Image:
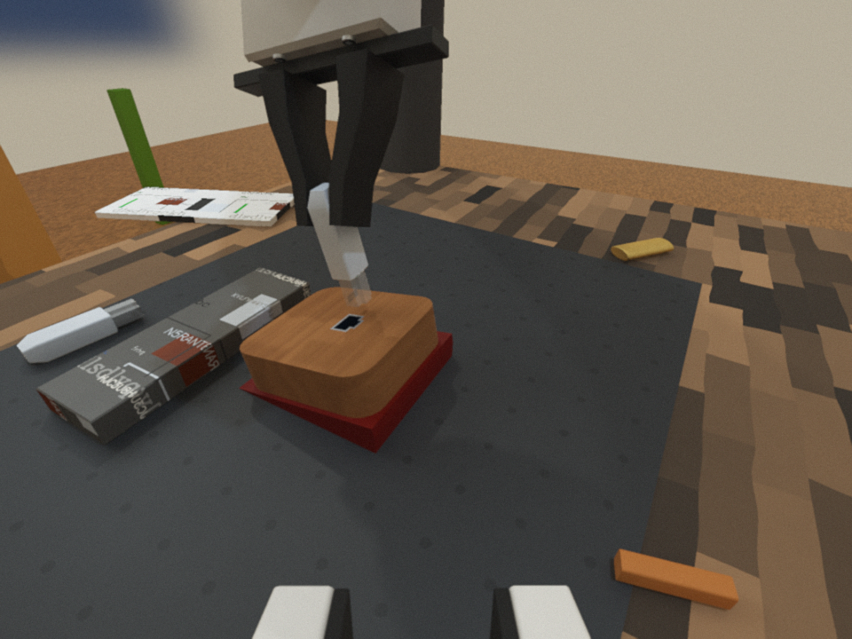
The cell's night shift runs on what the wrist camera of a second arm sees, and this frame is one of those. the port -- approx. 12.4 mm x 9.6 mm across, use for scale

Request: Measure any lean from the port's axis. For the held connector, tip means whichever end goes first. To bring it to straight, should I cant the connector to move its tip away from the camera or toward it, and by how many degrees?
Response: Tip toward the camera, 4°
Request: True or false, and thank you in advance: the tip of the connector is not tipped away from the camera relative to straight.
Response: False
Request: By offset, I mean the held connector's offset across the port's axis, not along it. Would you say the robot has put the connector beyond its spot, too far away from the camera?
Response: Yes
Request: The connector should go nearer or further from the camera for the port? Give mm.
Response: Nearer, 7 mm.
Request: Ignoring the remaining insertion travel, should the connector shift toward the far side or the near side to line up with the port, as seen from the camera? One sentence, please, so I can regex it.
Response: It should shift toward the near side.
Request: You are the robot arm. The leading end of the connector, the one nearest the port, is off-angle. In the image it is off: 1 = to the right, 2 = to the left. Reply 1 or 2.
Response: 1
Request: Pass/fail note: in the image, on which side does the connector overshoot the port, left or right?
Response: Right
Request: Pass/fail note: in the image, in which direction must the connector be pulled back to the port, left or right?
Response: Left
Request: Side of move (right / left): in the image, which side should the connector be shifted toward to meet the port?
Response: Left
